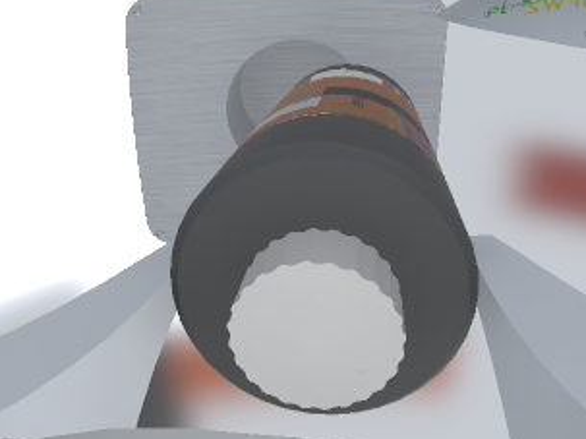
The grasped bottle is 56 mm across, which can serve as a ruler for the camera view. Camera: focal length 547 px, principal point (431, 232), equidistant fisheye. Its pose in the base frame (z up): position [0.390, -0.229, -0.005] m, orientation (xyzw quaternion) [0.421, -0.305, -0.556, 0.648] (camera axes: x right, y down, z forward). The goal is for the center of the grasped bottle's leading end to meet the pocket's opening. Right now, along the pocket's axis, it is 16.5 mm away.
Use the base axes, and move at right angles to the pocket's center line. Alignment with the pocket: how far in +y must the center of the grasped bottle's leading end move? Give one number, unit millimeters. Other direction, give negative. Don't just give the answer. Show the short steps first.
Move right ≈ -19.6 mm, along [0.00, -1.00, -0.04]
Move away from the camera ≈ -7.0 mm, along [0.00, -0.04, 1.00]
y: -19.6 × -1.0 + -7.0 × -0.04 = 19.9 mm
Final answer: 19.9
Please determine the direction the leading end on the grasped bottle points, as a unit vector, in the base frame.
[-0.99, -0.10, 0.07]
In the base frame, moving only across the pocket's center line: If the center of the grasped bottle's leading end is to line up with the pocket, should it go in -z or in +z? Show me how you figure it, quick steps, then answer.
Move right ≈ -19.6 mm, along [0.00, -1.00, -0.04]
Move away from the camera ≈ -7.0 mm, along [0.00, -0.04, 1.00]
z: -19.6 × -0.04 + -7.0 × 1.0 = -6.2 mm
Final answer: -z
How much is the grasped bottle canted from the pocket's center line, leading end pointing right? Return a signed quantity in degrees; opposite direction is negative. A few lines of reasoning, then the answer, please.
Leading end at (347, 136)
50 mm back along its center line: (340, 175)
If it were straight, that would be at (356, 187)
The difference has a component of 15.8 px left
At about 3.36 px/mm, that's 15.8 / 3.36 = 4.7 mm
Its rear end leans asin(4.7 / 50) = 5° that way, so its leading end points right
Final answer: 5
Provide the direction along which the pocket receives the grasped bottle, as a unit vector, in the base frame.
[-1.00, 0.00, 0.00]
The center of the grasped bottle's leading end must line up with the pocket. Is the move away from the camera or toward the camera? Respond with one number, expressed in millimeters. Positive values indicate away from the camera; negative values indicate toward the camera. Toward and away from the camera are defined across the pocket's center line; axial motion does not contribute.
-7.0
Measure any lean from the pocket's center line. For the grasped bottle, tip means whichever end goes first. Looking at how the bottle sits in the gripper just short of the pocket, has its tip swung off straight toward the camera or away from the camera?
Its tip has swung 4° away from the camera.
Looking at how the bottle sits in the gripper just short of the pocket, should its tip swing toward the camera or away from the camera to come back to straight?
Its tip should swing 4° toward the camera.
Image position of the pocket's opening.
(296, 109)
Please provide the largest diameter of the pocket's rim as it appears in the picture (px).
141 px
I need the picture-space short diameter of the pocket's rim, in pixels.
136 px
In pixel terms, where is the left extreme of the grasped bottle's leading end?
(280, 138)
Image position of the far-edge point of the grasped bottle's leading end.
(348, 200)
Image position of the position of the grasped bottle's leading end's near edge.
(346, 68)
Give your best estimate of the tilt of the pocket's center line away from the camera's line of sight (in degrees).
15 degrees
